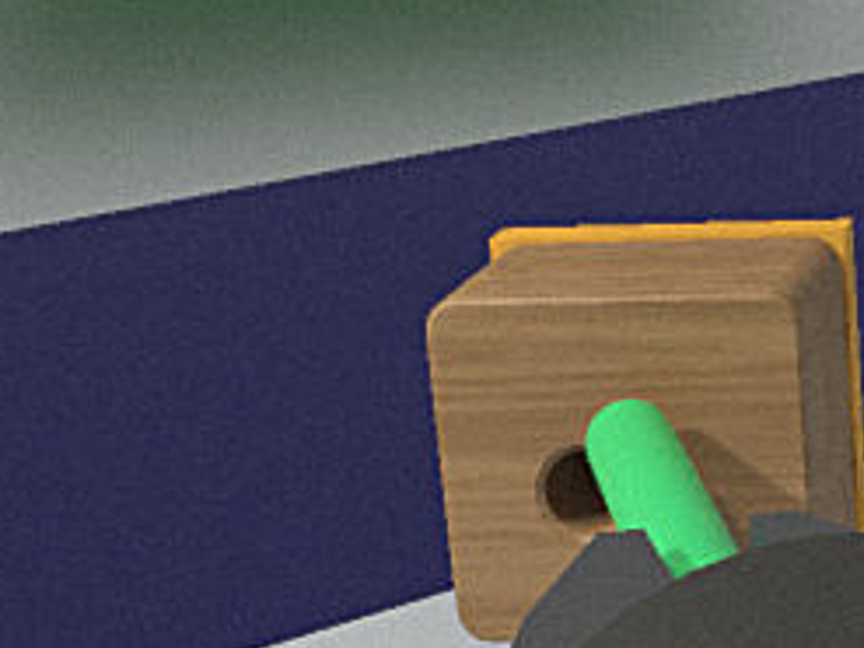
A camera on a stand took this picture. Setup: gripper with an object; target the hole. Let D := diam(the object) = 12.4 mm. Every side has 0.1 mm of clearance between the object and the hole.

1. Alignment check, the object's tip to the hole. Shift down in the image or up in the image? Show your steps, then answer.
Leading end at (629, 439), hole at (585, 494)
Gap along the axis ≈ 6.7 mm
Pushed straight in, it lands at (639, 426)
Its miss has a component of 70.5 px up in the image
Scale that way ≈ 6.74 px/mm
Offset = 70.5 / 6.74 = 10.5 mm
Final answer: down
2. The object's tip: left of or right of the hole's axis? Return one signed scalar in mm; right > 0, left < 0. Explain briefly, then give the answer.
Leading end at (629, 439), hole at (585, 494)
Gap along the axis ≈ 6.7 mm
Pushed straight in, it lands at (639, 426)
Its miss has a component of 56.3 px right
Scale that way ≈ 6.85 px/mm
Offset = 56.3 / 6.85 = 8.2 mm
Final answer: 8.2
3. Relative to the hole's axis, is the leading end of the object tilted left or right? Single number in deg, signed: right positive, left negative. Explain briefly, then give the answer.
Leading end at (629, 439)
50 mm back along its center line: (680, 550)
If it were straight, that would be at (538, 553)
The difference has a component of 137.0 px right
At about 8.01 px/mm, that's 137.0 / 8.01 = 17.1 mm
Its tail end leans asin(17.1 / 50) = 20° that way, so its leading end points left
Final answer: -20
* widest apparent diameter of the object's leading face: 68 px
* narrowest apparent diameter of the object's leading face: 65 px
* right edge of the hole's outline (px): (628, 496)
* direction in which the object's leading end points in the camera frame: [-0.19, -0.34, 0.92]
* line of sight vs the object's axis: 17 degrees
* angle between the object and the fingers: 0 degrees
